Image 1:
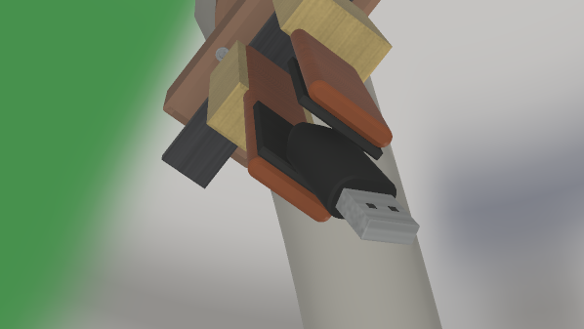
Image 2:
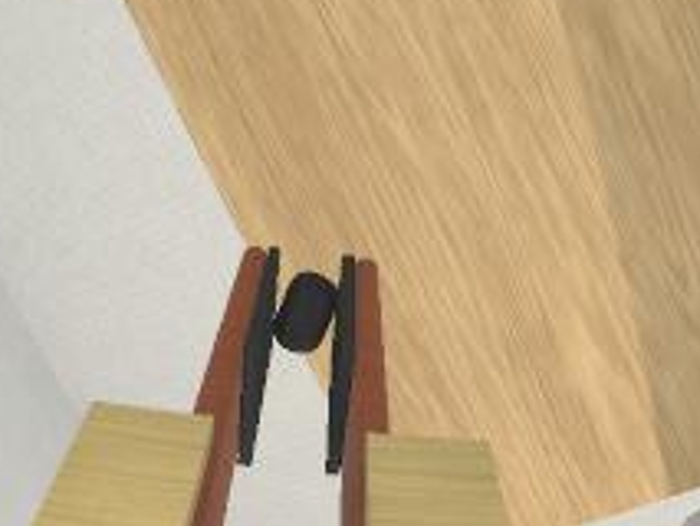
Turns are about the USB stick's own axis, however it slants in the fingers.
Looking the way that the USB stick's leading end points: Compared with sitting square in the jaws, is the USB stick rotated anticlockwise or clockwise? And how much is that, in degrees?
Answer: clockwise, 18 degrees
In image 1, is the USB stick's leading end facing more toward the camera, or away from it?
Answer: toward
